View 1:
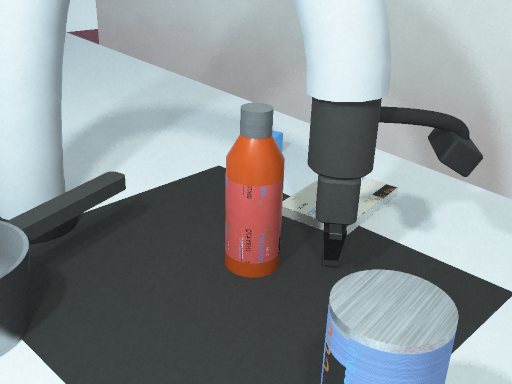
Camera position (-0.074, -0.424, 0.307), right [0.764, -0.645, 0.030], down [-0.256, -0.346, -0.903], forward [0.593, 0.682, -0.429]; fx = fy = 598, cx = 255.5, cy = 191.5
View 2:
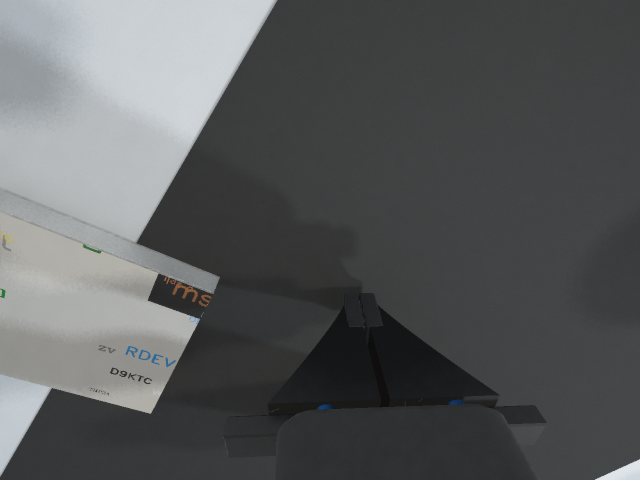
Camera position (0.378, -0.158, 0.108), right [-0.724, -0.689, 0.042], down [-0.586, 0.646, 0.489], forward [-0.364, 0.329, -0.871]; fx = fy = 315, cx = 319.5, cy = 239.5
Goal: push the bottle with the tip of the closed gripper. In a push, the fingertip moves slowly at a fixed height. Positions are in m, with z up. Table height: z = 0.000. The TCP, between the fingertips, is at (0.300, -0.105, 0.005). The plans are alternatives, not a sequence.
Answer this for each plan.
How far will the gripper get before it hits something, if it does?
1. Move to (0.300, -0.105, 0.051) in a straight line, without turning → All the way
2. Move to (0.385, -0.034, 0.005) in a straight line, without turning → About 0.052 m
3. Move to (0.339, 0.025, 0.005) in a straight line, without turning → About 0.092 m
